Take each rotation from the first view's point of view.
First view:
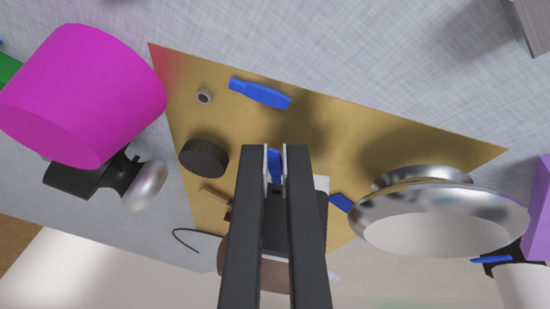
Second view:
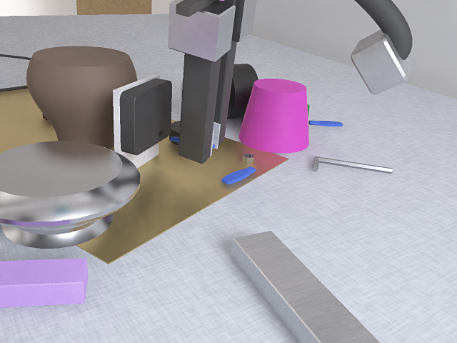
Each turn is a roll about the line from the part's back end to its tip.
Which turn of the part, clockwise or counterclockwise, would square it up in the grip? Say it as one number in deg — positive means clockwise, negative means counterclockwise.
-25
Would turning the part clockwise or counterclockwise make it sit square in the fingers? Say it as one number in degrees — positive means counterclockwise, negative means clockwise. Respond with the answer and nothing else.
25
